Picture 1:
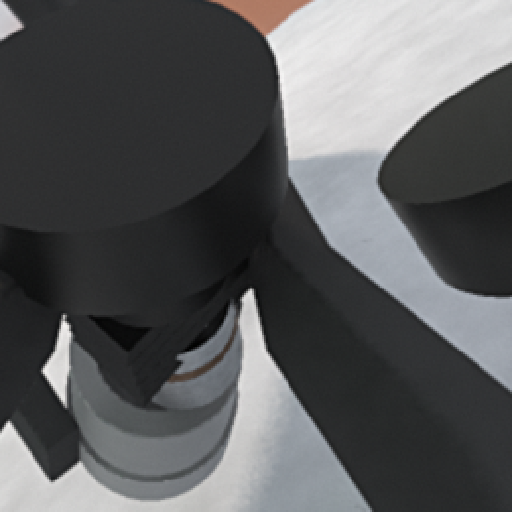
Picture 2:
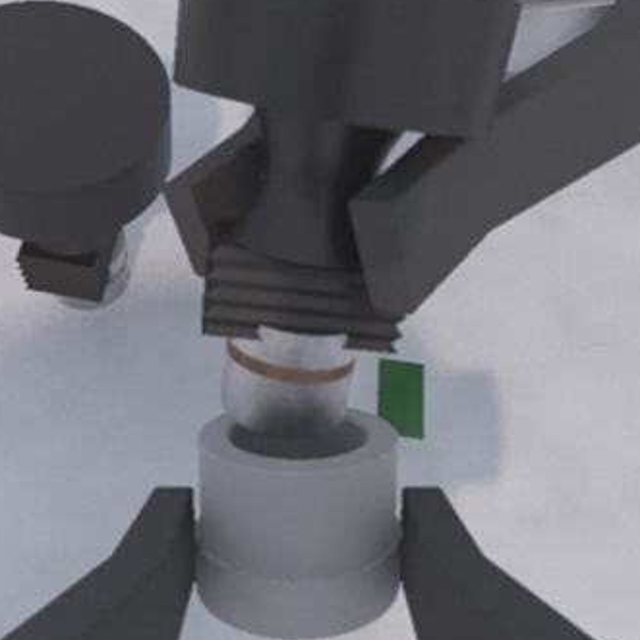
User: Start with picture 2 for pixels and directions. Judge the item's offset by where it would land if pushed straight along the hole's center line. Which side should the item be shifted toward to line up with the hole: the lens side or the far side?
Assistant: the lens side
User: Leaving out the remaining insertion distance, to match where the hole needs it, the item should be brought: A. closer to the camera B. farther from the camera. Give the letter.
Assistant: A
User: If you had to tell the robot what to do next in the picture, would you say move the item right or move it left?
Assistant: I'd say move it right.
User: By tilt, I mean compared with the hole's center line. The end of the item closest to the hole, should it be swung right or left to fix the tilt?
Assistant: It should be swung right.
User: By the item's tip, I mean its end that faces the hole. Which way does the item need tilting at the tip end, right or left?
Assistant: Right
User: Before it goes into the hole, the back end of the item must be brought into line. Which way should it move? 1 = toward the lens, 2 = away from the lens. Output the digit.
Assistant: 2
